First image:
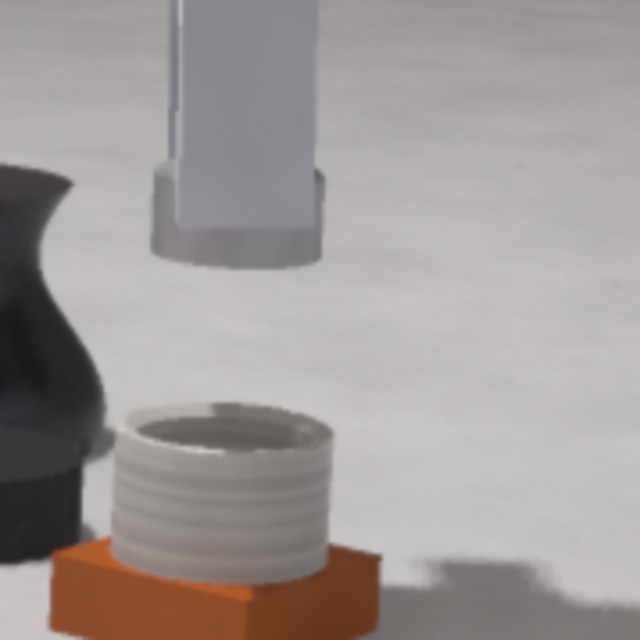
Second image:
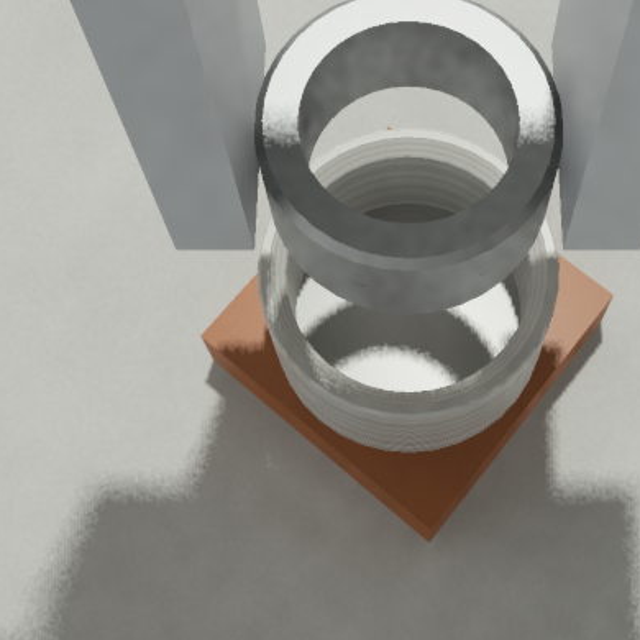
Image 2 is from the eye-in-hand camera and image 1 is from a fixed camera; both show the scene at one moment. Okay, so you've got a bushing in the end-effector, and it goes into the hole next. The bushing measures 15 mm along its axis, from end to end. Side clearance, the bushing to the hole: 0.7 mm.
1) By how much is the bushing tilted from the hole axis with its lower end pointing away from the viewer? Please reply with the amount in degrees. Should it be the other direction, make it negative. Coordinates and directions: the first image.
0
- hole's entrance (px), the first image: (225,426)
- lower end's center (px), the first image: (235,253)
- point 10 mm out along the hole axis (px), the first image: (228,369)
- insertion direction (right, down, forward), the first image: [-0.06, 0.99, 0.10]
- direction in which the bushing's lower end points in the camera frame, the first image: [-0.05, 0.99, 0.10]
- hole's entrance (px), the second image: (408,265)
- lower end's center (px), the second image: (408,177)
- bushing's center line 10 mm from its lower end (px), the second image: (408,139)
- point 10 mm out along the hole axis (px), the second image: (408,238)
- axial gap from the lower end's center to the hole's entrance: 30 mm
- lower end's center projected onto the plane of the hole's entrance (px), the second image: (408,266)
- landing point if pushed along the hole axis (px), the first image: (226,426)
